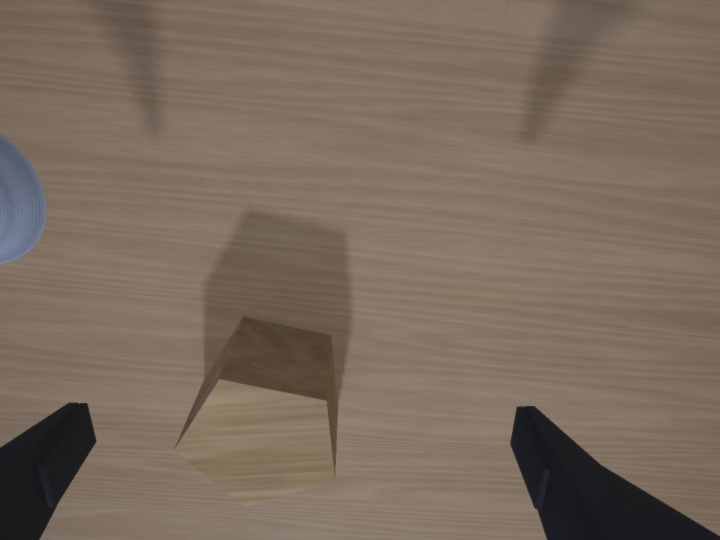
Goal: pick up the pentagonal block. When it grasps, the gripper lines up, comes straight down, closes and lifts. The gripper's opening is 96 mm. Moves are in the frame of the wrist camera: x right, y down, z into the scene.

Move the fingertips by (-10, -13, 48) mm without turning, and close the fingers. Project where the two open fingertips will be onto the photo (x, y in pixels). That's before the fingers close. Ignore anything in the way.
(136, 338) and (437, 341)

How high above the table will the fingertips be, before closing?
5 mm

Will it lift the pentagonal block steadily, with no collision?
Yes.

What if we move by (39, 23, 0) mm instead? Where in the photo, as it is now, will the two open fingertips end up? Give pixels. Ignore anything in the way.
(262, 522) and (679, 524)
